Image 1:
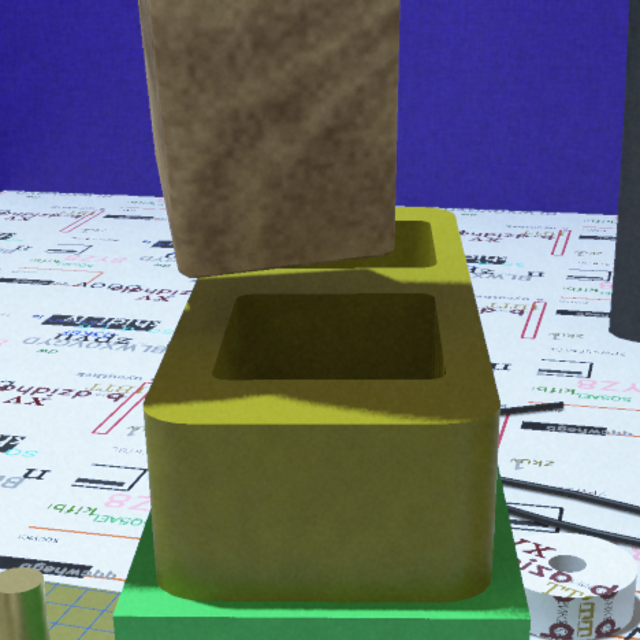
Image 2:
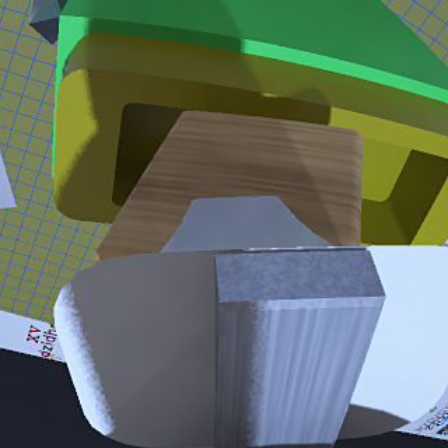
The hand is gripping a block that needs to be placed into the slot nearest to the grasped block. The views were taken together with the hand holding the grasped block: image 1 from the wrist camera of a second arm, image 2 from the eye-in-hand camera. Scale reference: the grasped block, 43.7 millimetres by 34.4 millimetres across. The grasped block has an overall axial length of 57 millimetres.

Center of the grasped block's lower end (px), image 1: (268, 201)
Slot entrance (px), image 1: (331, 332)
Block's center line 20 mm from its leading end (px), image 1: (262, 87)
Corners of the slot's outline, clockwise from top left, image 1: (237, 294), (434, 293), (446, 379), (209, 380)
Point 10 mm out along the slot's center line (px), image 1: (331, 272)
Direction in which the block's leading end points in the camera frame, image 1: [0.03, 0.73, 0.68]
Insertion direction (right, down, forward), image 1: [0.02, 0.90, 0.45]
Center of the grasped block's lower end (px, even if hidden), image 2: (267, 178)
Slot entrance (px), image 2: (195, 165)
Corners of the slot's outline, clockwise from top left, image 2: (123, 101), (287, 125), (255, 223), (111, 205)
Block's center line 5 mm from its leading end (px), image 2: (264, 188)
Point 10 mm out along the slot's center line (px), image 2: (196, 186)
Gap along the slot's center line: 17.8 mm
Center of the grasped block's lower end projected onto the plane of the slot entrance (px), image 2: (258, 142)
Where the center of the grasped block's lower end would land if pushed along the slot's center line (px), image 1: (271, 304)
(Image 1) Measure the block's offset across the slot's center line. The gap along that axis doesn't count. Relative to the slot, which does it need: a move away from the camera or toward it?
toward
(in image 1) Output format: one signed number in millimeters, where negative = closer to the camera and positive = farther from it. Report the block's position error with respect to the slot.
16.3
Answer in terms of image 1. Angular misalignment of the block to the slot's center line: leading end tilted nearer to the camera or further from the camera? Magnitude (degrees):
17° further
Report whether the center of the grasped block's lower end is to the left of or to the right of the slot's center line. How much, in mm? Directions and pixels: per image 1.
10.0 mm left
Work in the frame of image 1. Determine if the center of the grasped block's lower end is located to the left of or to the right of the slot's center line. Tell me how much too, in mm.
10.0 mm left
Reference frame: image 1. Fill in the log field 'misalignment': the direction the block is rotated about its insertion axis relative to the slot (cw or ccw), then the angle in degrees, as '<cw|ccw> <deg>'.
ccw 12
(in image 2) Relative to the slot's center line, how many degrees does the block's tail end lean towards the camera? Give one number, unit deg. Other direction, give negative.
6
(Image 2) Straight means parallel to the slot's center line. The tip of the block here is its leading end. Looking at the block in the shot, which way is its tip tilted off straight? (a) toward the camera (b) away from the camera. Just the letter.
b
